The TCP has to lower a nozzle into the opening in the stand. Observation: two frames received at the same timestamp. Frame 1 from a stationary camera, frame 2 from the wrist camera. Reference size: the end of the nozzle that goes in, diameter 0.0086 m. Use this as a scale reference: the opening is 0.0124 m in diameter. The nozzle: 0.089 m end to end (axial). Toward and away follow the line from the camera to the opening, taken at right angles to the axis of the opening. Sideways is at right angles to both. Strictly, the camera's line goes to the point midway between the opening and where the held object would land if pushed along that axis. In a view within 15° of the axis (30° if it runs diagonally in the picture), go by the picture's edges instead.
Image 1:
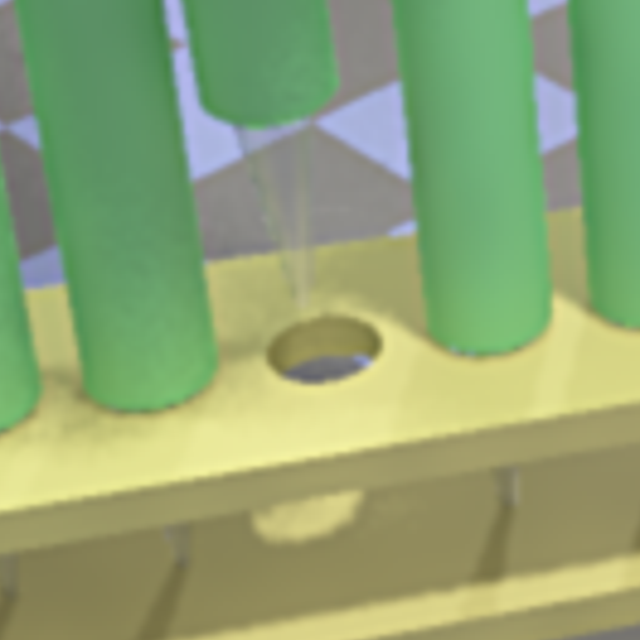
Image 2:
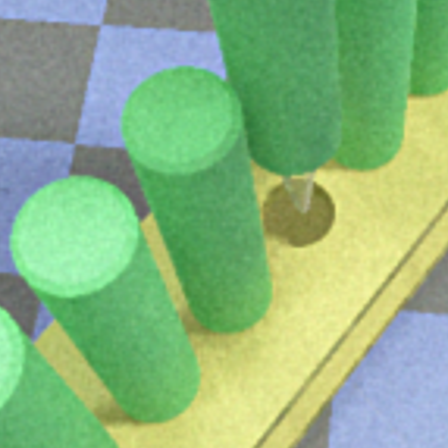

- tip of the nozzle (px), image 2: [302, 207]
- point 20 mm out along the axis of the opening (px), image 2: [293, 161]
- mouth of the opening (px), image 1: [324, 349]
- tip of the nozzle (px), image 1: [302, 302]
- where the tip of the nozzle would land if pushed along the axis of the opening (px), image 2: [304, 228]
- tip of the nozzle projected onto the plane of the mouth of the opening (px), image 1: [311, 366]
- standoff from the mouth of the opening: 9 mm
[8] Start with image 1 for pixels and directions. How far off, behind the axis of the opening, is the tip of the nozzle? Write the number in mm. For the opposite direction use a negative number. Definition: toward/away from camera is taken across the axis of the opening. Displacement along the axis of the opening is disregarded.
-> -3
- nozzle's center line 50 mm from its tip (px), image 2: [279, 48]
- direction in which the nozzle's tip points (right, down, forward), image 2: [0.08, 0.45, 0.89]
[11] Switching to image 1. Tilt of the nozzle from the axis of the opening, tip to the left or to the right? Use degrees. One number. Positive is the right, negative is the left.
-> 1.2
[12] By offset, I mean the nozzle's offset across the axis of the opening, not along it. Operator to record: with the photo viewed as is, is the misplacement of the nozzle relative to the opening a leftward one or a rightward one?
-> Leftward
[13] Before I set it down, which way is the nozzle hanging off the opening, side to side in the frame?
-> Left
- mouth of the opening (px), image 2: [298, 212]
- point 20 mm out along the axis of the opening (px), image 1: [305, 203]
